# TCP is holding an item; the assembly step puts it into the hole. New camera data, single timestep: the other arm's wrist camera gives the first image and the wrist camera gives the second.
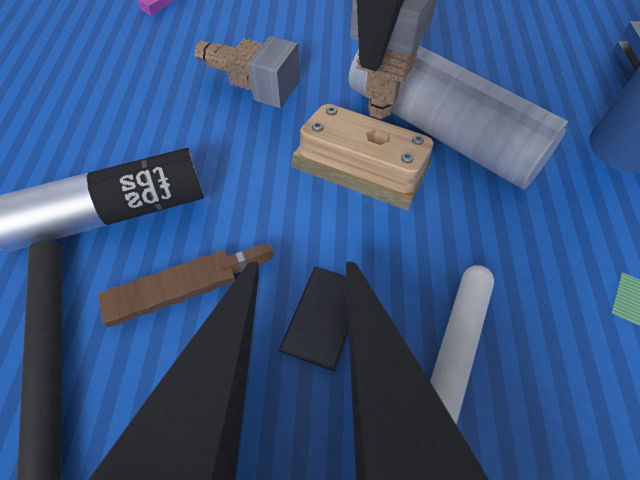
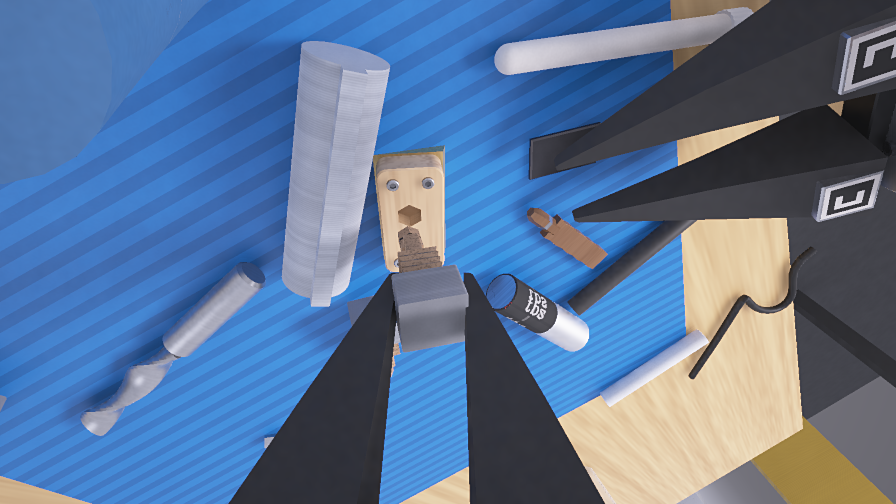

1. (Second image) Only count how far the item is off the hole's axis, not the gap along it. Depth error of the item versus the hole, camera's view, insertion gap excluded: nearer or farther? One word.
farther

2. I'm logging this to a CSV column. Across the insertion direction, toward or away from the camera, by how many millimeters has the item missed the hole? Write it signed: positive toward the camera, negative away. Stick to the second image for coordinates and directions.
-1.7

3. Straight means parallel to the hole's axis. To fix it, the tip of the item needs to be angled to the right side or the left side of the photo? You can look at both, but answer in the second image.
It needs to be angled to the right side.

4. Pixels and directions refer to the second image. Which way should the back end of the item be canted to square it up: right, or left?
It should be canted left.

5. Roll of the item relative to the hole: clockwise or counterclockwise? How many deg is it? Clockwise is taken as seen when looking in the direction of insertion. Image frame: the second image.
0.0 degrees
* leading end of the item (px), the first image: (379, 111)
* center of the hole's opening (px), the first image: (378, 136)
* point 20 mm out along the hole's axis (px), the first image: (388, 86)
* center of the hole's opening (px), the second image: (409, 216)
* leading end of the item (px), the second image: (408, 235)
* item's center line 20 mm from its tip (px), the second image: (419, 272)
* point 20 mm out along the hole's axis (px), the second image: (412, 250)
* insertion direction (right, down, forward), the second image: [-0.12, -0.62, 0.78]
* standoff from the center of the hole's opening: 9.2 mm
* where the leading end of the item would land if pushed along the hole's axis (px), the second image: (406, 220)
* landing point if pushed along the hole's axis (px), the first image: (374, 133)
